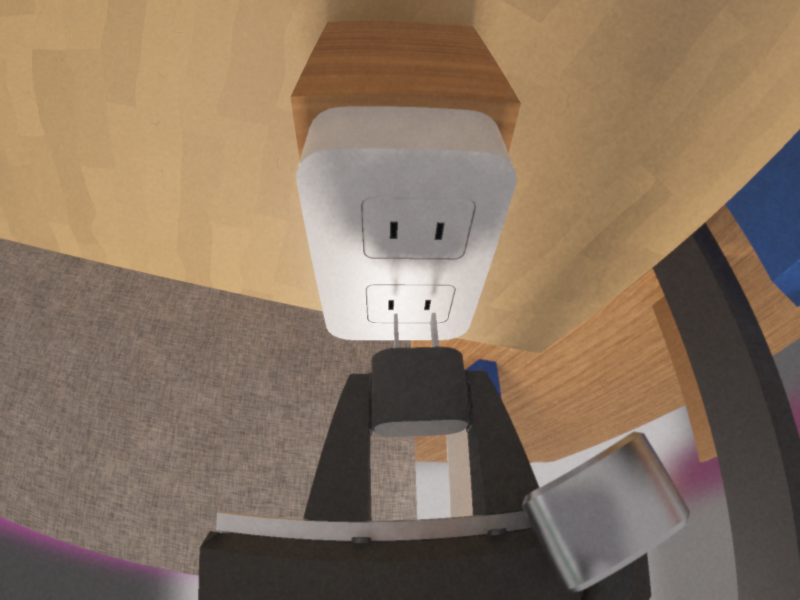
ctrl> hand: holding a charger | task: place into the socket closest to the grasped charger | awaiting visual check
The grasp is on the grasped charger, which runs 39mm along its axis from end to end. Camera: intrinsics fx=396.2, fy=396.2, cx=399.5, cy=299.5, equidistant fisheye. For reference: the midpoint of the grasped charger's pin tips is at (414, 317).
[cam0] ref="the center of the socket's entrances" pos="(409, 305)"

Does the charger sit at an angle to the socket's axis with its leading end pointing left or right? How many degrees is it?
Left, 1°

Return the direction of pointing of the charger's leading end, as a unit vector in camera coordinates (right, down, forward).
[-0.03, -0.83, 0.56]

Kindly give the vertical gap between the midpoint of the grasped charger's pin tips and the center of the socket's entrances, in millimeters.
6 mm

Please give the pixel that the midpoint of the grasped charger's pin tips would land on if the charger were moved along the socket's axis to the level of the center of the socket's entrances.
(413, 303)
